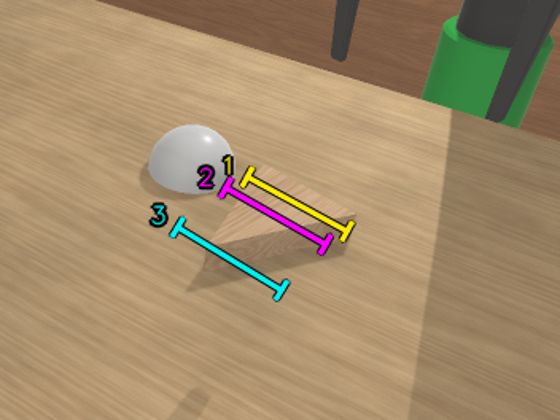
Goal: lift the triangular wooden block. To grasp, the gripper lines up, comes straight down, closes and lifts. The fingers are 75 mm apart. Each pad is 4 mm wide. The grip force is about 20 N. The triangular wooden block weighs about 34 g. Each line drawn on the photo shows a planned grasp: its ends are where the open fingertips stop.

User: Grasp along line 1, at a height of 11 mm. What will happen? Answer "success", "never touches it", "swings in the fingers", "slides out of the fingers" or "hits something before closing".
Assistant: success
